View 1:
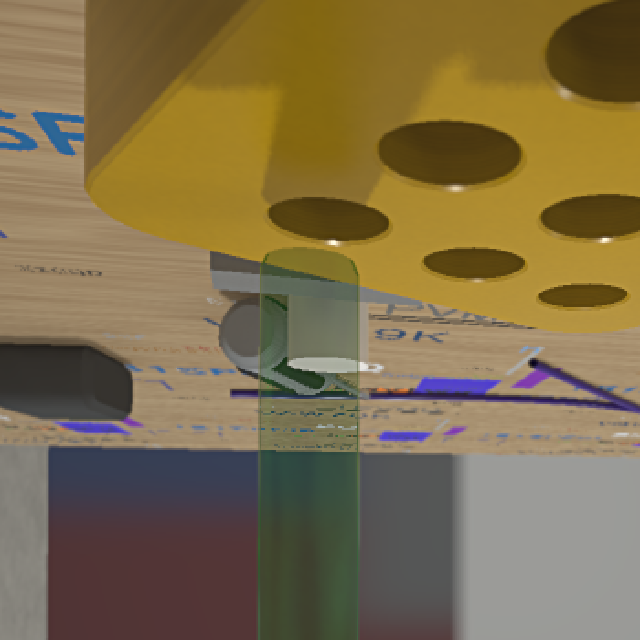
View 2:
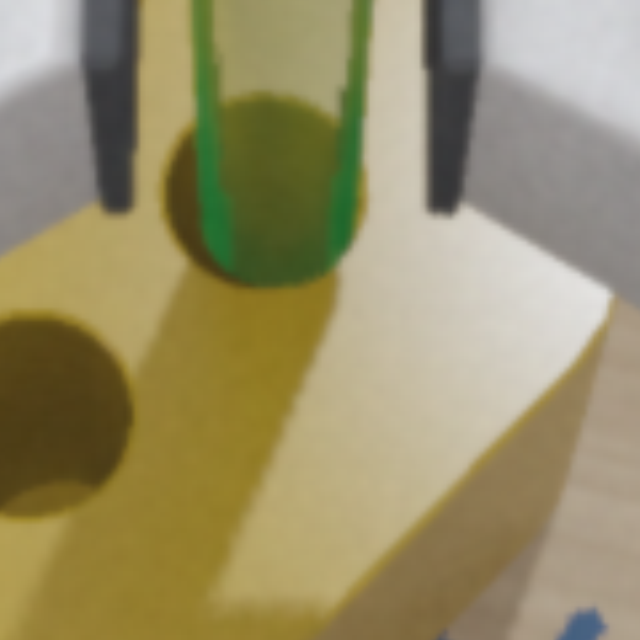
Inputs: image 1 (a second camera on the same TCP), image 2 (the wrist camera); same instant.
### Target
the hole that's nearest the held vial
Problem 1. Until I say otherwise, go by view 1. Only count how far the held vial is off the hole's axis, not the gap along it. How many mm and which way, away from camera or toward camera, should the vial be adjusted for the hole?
2.7 mm away from the camera.
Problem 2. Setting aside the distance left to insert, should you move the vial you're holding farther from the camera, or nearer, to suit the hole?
Farther
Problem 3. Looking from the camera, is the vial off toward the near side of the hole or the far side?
Near side
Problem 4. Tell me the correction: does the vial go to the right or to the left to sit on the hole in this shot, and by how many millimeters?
To the right, 1.6 millimeters
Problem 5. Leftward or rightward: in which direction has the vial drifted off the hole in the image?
Leftward
